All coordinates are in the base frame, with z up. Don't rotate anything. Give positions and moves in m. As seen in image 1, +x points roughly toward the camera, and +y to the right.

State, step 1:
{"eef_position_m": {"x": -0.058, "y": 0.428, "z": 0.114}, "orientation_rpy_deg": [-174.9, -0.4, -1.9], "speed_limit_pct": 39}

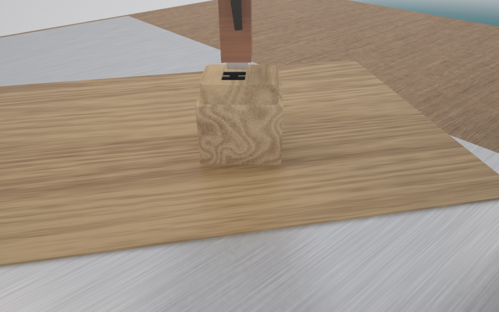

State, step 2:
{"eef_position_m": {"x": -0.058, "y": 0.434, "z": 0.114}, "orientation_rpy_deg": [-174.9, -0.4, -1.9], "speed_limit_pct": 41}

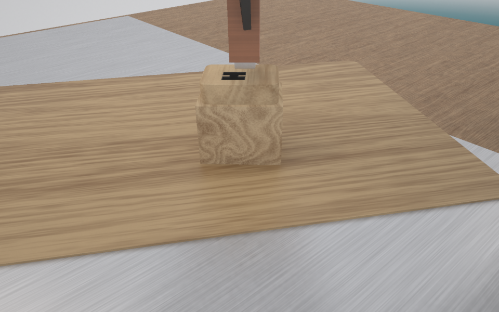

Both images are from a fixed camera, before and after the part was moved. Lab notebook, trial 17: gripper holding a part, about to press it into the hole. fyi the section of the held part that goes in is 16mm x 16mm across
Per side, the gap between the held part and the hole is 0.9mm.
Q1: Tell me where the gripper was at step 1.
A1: {"x": -0.058, "y": 0.428, "z": 0.114}

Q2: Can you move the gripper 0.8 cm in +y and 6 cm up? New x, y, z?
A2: {"x": -0.058, "y": 0.442, "z": 0.174}
